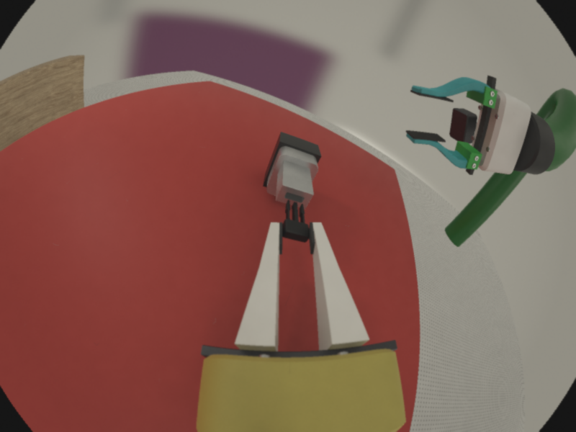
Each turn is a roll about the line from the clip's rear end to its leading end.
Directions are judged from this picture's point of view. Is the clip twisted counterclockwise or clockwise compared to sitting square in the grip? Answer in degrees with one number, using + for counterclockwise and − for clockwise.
-20
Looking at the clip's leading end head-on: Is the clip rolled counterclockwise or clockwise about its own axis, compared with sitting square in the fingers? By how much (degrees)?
counterclockwise, 20°
